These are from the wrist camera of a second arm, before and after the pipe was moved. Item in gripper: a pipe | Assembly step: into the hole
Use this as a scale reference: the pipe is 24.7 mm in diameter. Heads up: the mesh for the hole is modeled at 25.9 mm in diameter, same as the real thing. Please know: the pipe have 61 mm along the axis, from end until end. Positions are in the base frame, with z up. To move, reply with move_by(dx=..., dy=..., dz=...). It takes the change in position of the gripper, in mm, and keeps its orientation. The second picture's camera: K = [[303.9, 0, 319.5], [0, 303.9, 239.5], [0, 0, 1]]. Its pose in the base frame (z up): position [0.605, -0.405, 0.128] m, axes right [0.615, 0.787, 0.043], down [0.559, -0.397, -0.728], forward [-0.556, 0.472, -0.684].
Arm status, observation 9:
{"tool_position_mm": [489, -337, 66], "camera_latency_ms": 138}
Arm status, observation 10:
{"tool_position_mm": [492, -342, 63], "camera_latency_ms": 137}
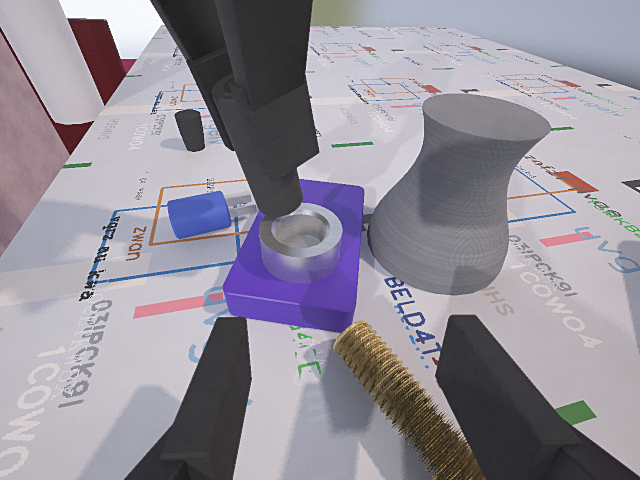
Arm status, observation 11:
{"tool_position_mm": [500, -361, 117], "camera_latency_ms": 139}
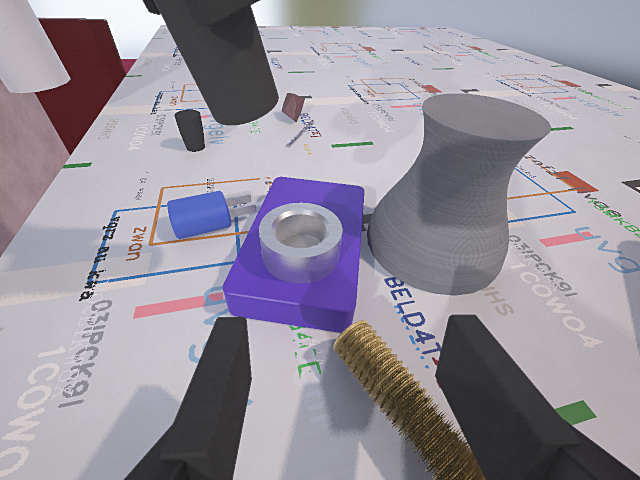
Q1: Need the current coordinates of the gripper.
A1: [500, -361, 117]
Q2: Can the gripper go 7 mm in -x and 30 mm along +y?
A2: move_by(dx=-7, dy=30, dz=0)
